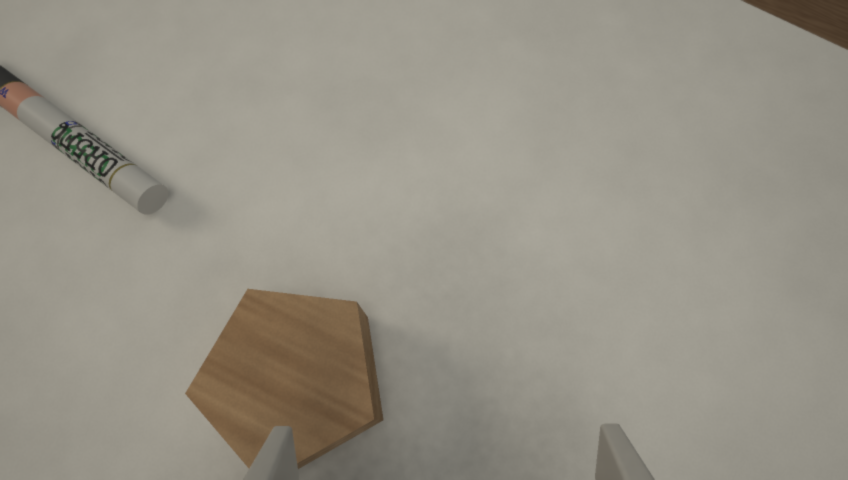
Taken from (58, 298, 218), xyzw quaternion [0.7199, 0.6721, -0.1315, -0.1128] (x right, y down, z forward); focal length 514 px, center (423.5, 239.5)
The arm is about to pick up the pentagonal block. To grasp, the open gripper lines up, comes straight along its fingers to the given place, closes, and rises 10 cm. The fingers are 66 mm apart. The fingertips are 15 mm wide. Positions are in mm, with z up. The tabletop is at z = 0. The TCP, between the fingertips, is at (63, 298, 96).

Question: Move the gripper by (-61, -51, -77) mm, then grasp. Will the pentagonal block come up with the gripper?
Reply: Yes.

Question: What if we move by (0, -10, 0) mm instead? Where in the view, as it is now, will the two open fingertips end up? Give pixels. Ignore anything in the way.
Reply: (251, 457) and (551, 455)

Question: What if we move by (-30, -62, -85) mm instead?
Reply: (200, 372) and (365, 371)
